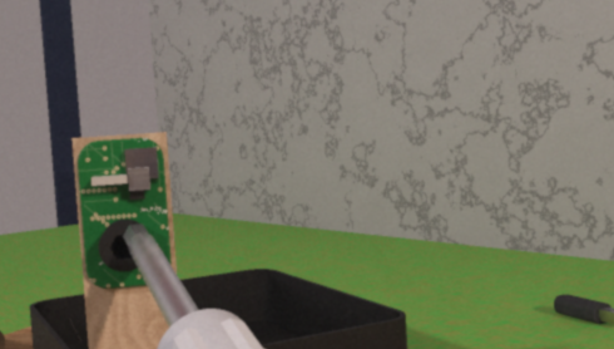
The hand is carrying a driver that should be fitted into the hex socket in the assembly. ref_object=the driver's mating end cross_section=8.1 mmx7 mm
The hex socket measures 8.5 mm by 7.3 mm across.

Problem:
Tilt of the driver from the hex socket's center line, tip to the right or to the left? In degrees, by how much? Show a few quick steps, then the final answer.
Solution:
Tip at x=135, y=234
50 mm back along its center line: x=172, y=299
If it were straight, that would be at x=126, y=261
The difference has a component of 45.4 px to the right
At about 4.11 px/mm, that's 45.4 / 4.11 = 11.0 mm
Its back end leans asin(11.0 / 50) = 13° that way, so its tip points to the left
=> 13° left

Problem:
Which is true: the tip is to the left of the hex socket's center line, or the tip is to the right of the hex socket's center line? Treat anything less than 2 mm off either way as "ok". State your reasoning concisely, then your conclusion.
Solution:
Tip at x=135, y=234, hex socket at x=123, y=247
Gap along the axis ≈ 2.8 mm
Pushed straight in, it lands at x=136, y=233
Its miss has a component of 12.6 px to the right
Scale that way ≈ 3.26 px/mm
Offset = 12.6 / 3.26 = 3.9 mm
=> right

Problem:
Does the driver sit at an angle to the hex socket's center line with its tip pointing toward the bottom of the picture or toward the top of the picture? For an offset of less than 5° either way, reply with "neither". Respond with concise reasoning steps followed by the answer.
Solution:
Tip at x=135, y=234
50 mm back along its center line: x=172, y=299
If it were straight, that would be at x=126, y=261
The difference has a component of 40.5 px toward the bottom of the picture
At about 4.04 px/mm, that's 40.5 / 4.04 = 10.0 mm
Its back end leans asin(10.0 / 50) = 12° that way, so its tip points toward the top of the picture
=> up

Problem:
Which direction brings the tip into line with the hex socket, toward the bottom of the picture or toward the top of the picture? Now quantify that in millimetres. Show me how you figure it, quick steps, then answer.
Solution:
Tip at x=135, y=234, hex socket at x=123, y=247
Gap along the axis ≈ 2.8 mm
Pushed straight in, it lands at x=136, y=233
Its miss has a component of 13.7 px toward the top of the picture
Scale that way ≈ 3.21 px/mm
Offset = 13.7 / 3.21 = 4.3 mm
=> 4.3 mm down
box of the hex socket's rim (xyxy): [110, 235, 136, 259]
